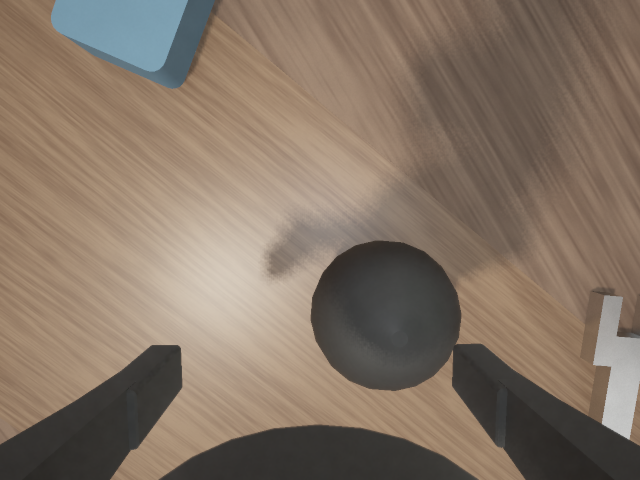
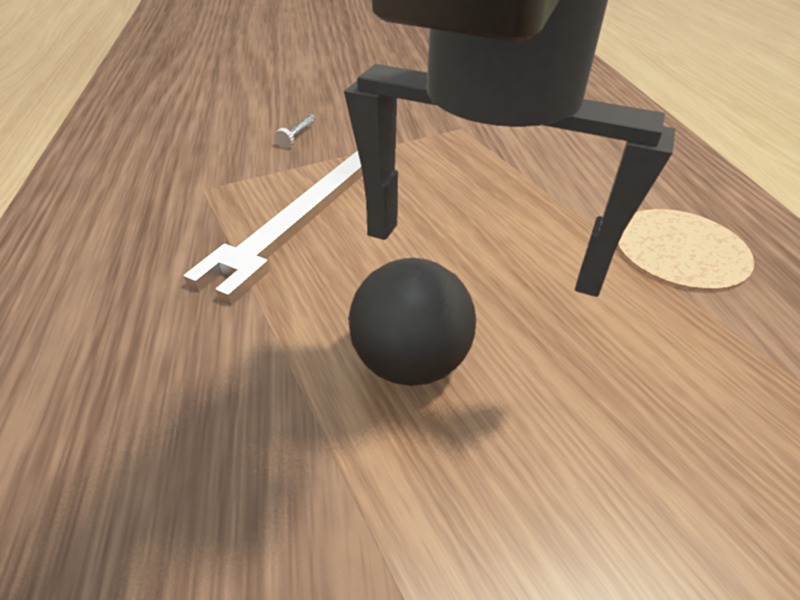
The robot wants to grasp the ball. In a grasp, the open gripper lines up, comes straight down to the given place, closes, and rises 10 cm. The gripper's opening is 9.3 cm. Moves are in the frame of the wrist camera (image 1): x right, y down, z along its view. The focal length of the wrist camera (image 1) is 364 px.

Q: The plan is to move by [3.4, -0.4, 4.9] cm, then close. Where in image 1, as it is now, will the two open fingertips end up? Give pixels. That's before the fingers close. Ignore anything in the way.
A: [291, 323] and [484, 323]

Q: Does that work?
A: Yes.

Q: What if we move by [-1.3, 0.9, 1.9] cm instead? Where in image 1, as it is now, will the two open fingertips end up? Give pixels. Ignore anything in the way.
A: [167, 371] and [401, 371]

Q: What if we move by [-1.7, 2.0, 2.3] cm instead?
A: [162, 397] and [390, 396]
